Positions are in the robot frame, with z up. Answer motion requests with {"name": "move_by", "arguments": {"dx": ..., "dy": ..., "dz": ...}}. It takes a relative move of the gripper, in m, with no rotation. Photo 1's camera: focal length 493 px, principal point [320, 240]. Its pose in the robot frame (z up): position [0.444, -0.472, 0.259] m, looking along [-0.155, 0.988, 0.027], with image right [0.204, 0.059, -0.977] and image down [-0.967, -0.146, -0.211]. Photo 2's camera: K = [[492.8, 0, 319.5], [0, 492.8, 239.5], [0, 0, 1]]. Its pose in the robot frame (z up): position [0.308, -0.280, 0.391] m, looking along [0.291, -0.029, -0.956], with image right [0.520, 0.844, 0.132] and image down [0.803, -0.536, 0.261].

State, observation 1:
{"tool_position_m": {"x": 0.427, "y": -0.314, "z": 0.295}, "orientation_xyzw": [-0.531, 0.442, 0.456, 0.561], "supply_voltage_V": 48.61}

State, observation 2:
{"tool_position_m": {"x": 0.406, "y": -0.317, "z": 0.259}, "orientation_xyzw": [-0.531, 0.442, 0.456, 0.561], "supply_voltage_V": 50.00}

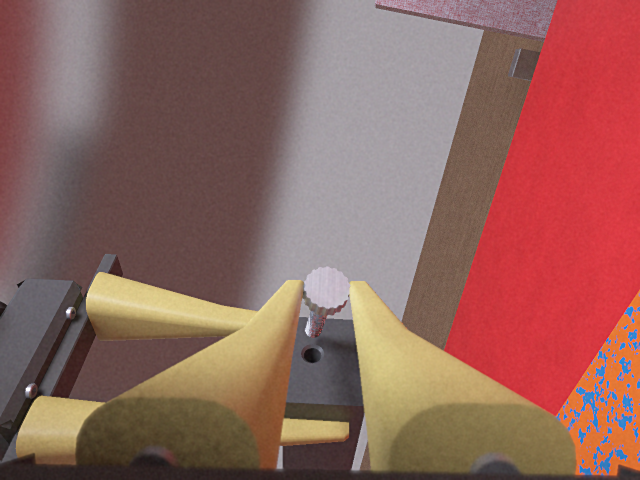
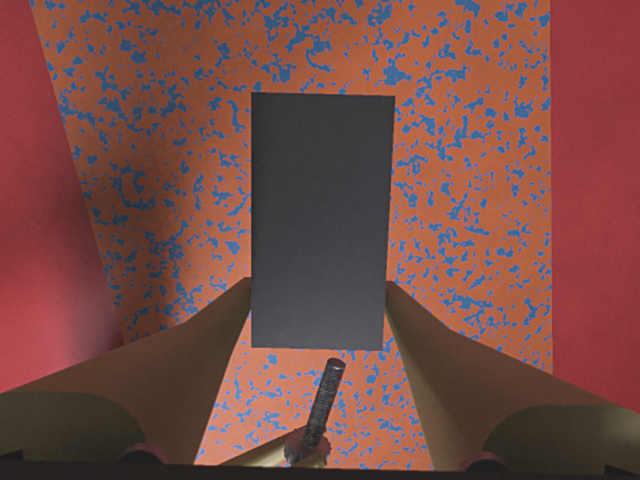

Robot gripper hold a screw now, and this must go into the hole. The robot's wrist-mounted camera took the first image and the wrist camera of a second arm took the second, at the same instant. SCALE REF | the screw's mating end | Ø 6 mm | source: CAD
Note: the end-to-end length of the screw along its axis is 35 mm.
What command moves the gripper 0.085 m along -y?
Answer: {"name": "move_by", "arguments": {"dx": 0.000, "dy": -0.085, "dz": 0.000}}
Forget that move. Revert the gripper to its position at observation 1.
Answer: {"name": "move_by", "arguments": {"dx": 0.021, "dy": 0.003, "dz": 0.036}}
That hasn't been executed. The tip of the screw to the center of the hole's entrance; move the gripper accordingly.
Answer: {"name": "move_by", "arguments": {"dx": -0.009, "dy": 0.000, "dz": -0.002}}
